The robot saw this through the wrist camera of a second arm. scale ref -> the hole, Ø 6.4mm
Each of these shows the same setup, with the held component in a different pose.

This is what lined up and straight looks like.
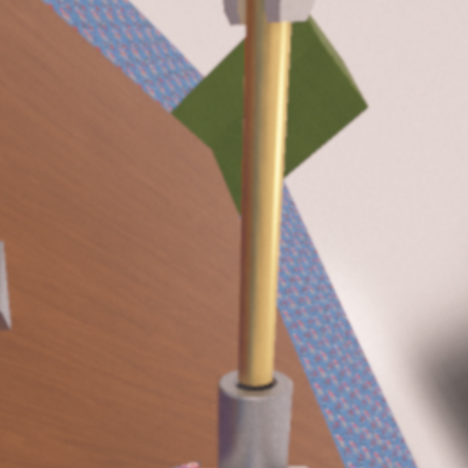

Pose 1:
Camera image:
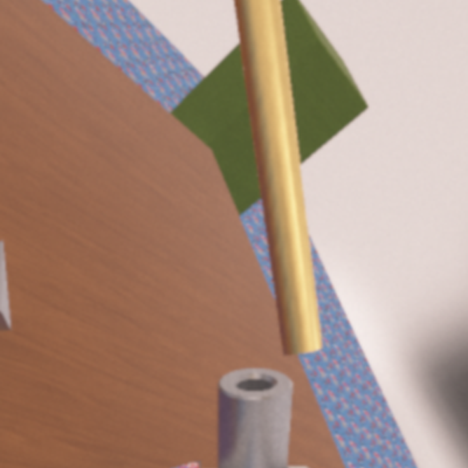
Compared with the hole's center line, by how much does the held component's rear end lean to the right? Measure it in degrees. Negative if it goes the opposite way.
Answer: -11
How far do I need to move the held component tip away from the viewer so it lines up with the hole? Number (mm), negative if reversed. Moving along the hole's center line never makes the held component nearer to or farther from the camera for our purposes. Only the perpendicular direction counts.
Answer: +9.4
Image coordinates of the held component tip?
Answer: (302, 350)
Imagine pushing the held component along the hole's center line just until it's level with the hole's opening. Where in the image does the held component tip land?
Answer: (298, 406)

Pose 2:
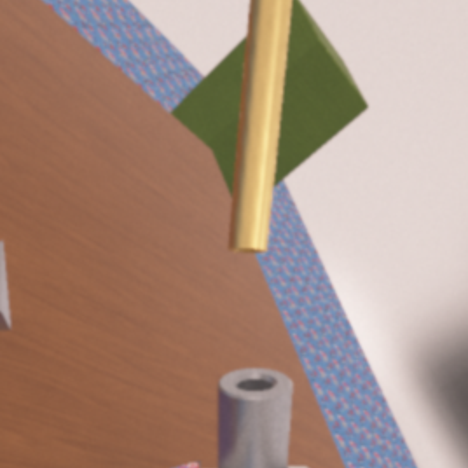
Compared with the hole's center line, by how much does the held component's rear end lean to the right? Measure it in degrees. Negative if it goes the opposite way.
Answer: +4
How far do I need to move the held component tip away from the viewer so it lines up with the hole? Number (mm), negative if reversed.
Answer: +1.4
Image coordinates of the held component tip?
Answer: (247, 250)
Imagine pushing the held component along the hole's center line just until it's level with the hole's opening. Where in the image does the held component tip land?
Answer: (243, 385)

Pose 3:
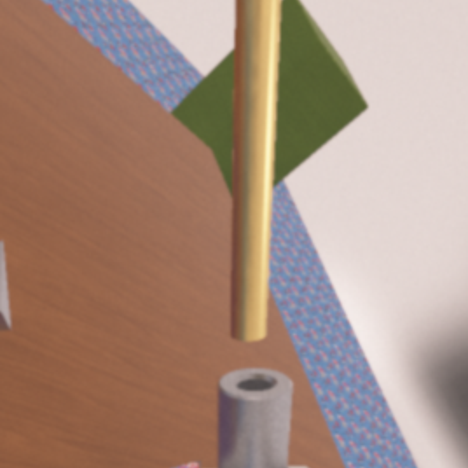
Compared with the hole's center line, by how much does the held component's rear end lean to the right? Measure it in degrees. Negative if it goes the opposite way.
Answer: 0
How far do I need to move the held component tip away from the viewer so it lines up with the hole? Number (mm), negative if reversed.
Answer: -0.7
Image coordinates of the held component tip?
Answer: (247, 334)
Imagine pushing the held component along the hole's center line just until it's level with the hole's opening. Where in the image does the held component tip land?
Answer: (246, 380)

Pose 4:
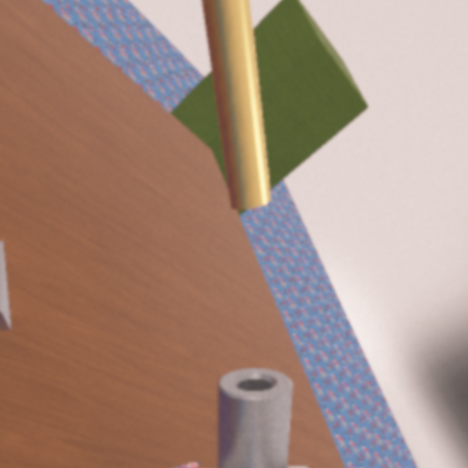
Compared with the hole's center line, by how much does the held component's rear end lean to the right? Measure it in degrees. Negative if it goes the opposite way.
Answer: -9
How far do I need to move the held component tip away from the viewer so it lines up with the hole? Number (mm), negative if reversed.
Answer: +1.2
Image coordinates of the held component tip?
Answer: (250, 202)
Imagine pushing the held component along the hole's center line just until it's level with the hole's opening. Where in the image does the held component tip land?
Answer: (245, 384)

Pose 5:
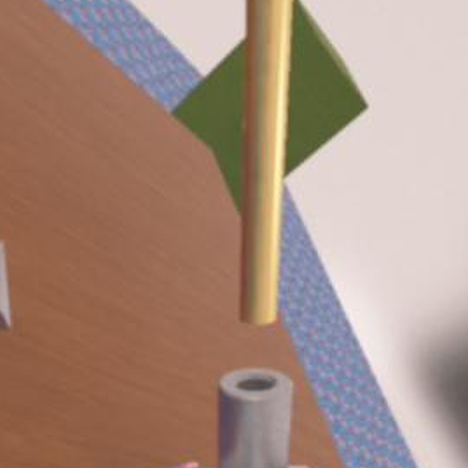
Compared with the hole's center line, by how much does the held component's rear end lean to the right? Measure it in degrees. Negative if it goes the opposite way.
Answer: 0
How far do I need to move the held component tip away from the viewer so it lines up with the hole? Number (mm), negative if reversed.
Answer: +0.1
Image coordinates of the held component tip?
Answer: (257, 318)
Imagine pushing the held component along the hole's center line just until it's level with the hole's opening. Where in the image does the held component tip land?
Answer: (255, 382)

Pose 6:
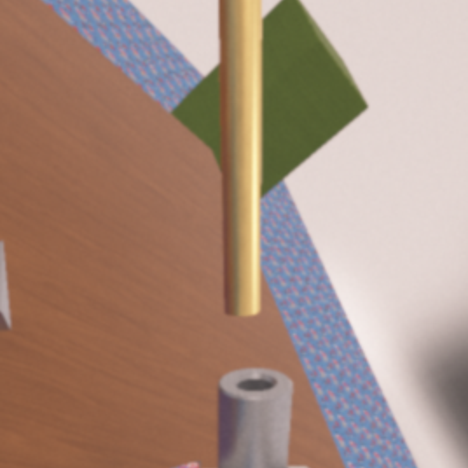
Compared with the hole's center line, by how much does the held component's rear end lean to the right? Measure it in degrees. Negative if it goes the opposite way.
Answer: -2
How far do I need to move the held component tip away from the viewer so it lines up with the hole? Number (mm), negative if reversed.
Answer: -4.0
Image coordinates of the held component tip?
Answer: (241, 311)
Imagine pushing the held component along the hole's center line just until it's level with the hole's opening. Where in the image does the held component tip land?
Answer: (240, 373)

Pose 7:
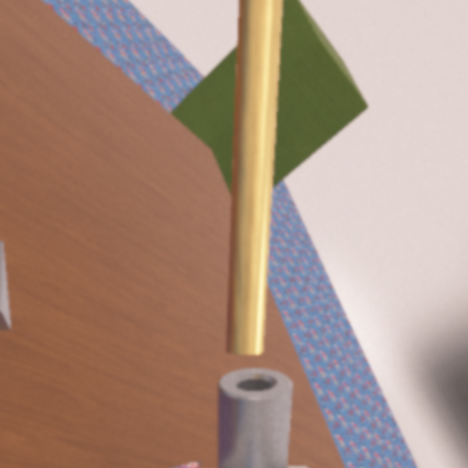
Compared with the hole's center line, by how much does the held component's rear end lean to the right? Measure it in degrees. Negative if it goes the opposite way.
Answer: +1
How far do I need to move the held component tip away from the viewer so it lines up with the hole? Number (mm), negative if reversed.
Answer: +6.1
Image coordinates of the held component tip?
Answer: (244, 352)
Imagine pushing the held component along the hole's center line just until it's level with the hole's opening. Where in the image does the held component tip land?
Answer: (243, 396)
